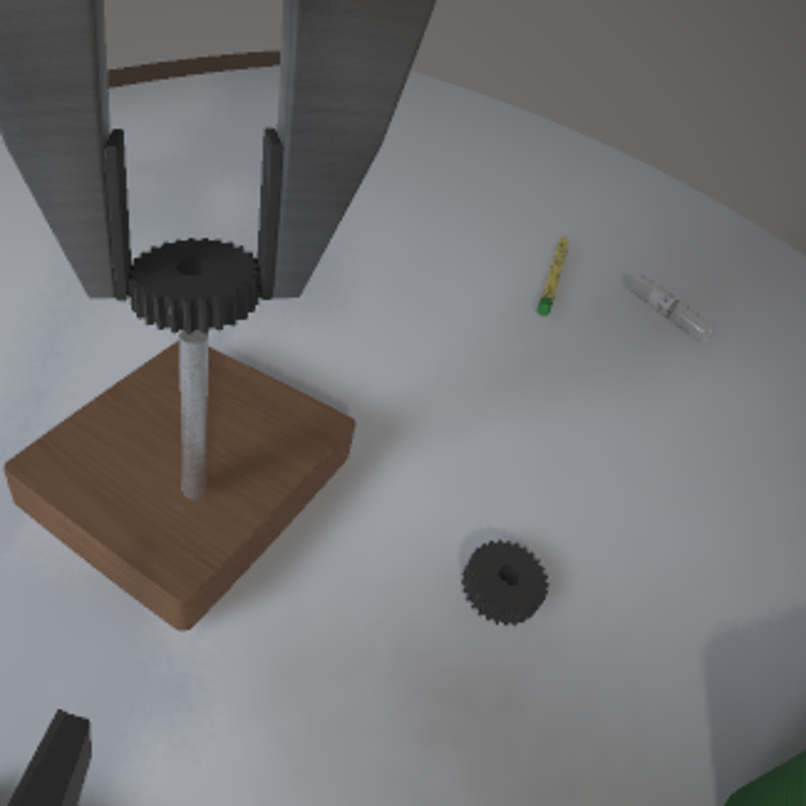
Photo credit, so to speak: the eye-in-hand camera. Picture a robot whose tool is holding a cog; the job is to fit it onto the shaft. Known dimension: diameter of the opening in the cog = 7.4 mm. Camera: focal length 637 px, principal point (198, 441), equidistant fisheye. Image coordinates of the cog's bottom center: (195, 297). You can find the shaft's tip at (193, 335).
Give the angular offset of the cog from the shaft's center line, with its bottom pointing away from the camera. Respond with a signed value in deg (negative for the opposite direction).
0
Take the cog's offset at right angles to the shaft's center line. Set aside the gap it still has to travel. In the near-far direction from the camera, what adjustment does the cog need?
Move it farther from the camera.
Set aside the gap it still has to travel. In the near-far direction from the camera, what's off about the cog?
It's too near the camera.
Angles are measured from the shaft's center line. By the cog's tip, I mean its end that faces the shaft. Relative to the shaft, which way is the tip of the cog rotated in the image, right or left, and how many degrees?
Right, 2 degrees
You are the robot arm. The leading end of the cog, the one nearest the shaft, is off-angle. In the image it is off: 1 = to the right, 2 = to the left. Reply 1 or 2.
1
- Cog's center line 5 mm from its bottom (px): (194, 277)
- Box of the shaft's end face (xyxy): [179, 327, 208, 343]
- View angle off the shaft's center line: 55°
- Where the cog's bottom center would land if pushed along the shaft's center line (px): (195, 354)
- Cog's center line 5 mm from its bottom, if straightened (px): (195, 277)
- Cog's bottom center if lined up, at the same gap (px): (193, 279)
